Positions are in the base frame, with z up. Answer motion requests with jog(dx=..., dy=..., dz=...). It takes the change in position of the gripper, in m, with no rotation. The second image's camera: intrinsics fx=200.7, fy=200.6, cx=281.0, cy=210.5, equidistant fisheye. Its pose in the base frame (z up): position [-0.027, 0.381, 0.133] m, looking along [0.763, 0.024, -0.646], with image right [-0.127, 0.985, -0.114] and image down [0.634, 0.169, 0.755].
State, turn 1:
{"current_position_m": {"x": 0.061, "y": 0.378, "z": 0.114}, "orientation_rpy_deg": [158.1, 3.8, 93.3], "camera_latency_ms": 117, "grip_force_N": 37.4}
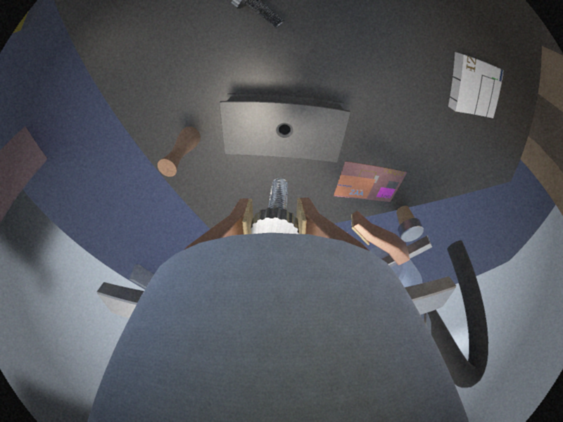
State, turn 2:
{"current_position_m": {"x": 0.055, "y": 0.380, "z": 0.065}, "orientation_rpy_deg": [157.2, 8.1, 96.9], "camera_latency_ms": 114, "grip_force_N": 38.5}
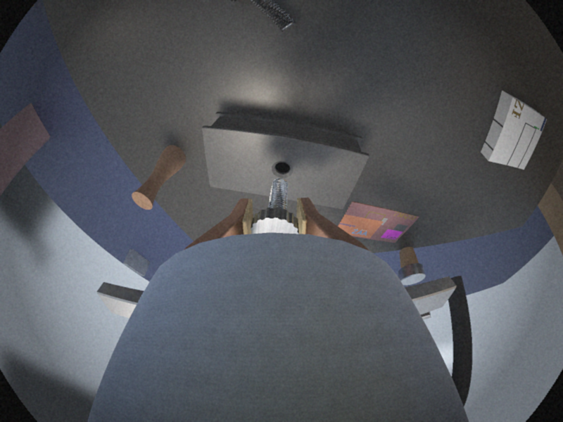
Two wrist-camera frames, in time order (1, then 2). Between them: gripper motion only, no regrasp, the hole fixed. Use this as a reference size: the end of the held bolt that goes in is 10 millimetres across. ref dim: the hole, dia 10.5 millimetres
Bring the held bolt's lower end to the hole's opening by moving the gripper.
jog(dx=-0.002, dy=0.000, dz=-0.012)

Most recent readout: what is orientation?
[157.2, 8.1, 96.9]

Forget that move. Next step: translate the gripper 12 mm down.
jog(dx=0.000, dy=0.000, dz=-0.012)
